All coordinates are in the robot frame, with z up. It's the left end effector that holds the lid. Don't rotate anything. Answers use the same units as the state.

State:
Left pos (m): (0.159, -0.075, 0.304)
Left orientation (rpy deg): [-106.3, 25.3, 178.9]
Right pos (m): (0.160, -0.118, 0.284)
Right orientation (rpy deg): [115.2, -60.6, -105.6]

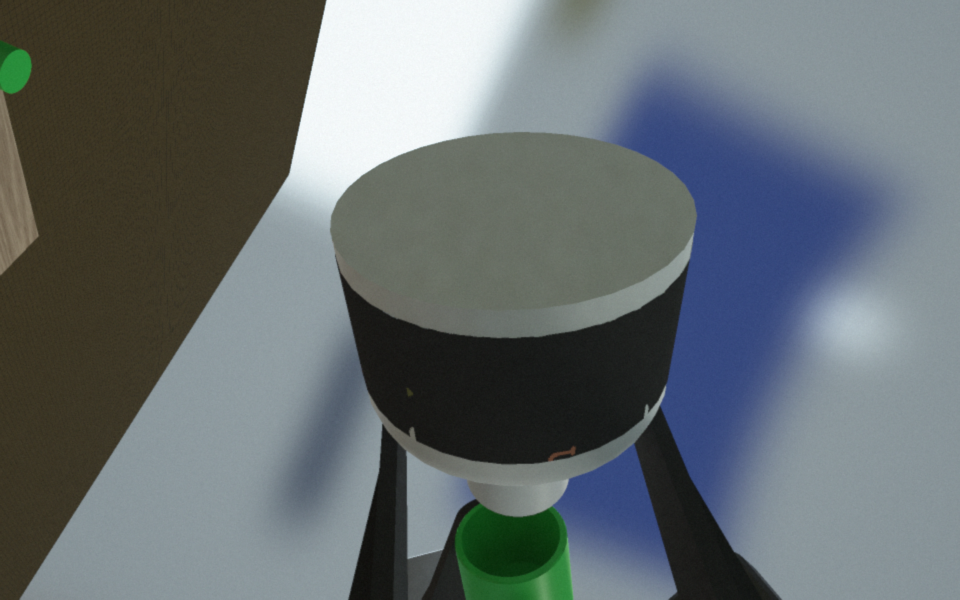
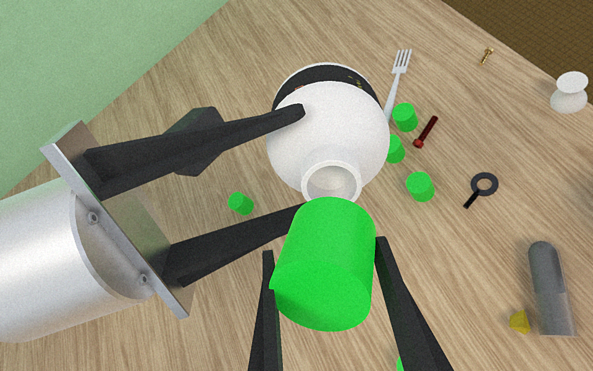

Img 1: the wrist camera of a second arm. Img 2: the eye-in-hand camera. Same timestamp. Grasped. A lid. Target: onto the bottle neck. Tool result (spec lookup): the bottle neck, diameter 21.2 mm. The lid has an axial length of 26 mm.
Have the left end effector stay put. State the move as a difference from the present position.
(0.000, 0.000, 0.000)
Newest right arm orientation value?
[115.2, -60.6, -105.6]
